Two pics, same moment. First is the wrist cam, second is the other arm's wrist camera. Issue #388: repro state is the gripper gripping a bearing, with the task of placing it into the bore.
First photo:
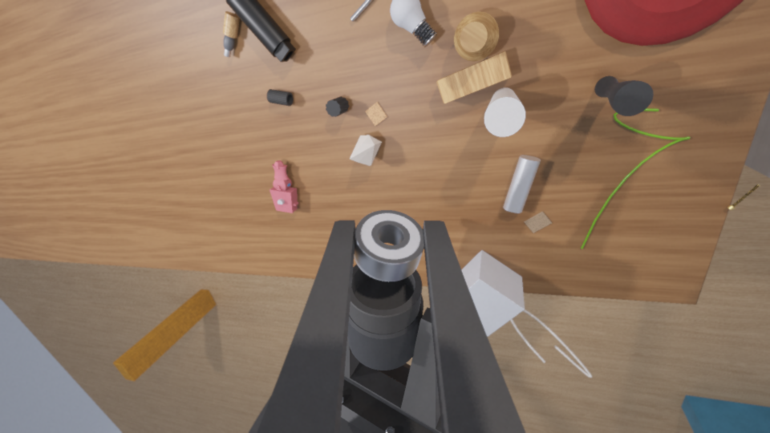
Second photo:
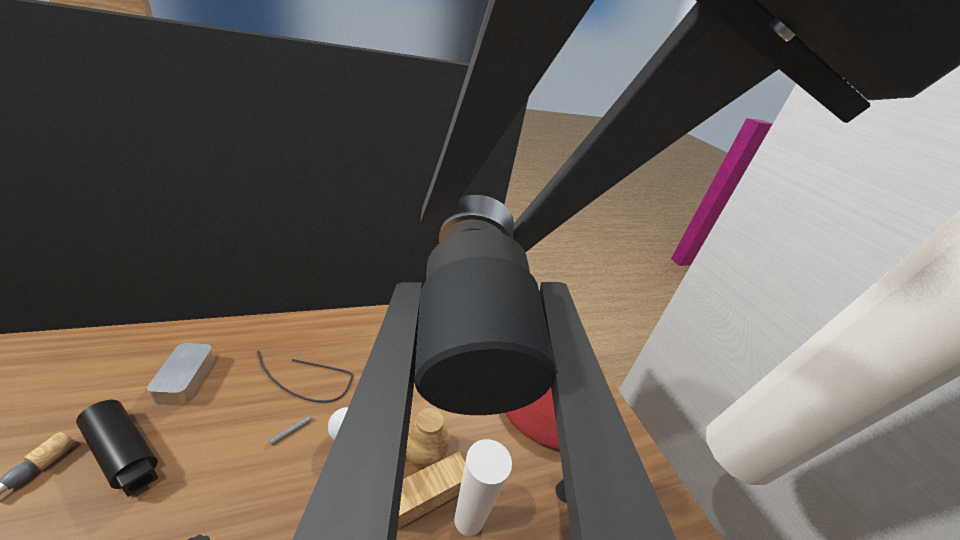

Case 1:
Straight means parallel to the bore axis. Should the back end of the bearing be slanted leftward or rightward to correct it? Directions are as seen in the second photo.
It should be slanted leftward.

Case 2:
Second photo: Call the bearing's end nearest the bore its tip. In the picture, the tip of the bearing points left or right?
left

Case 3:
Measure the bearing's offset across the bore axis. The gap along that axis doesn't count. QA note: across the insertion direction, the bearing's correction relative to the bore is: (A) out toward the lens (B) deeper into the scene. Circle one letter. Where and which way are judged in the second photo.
A

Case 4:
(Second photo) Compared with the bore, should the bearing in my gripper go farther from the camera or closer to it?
It should go closer to the camera.

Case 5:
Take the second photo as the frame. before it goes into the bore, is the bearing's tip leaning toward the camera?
no
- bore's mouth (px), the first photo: [383, 282]
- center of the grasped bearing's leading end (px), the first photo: [386, 252]
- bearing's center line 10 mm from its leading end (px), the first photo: [390, 235]
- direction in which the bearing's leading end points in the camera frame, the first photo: [-0.13, 0.68, 0.72]
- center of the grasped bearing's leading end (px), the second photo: [475, 243]
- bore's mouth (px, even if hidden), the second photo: [477, 267]
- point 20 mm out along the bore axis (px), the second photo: [474, 226]
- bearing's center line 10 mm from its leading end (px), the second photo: [478, 224]
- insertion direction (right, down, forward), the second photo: [0.06, 0.72, -0.69]
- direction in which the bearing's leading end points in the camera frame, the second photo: [-0.11, 0.74, -0.66]
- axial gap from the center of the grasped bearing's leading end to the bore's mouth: 15 mm
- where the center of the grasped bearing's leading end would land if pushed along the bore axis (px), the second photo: [477, 274]
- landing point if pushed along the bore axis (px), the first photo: [386, 277]
